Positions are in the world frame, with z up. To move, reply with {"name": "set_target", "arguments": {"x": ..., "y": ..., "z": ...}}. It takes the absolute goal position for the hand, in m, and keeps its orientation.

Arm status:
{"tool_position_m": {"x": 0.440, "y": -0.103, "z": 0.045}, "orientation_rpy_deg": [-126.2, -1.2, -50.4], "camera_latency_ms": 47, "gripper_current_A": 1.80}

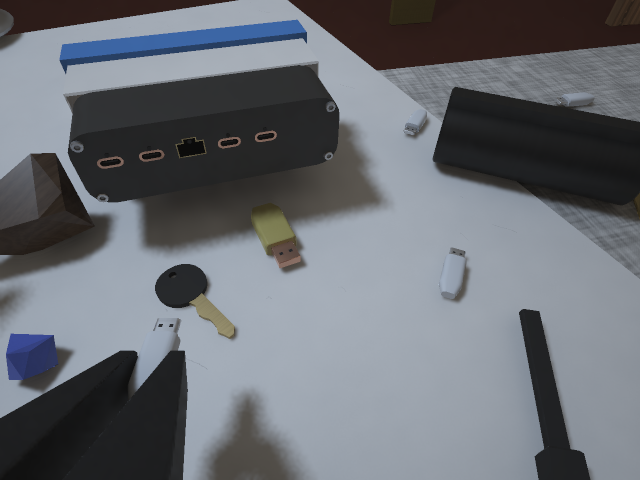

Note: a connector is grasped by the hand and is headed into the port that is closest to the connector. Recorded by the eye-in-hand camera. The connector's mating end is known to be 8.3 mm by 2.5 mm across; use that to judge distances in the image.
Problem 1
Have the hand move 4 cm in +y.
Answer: {"name": "set_target", "arguments": {"x": 0.440, "y": -0.063, "z": 0.045}}
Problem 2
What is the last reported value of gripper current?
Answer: 1.80 A
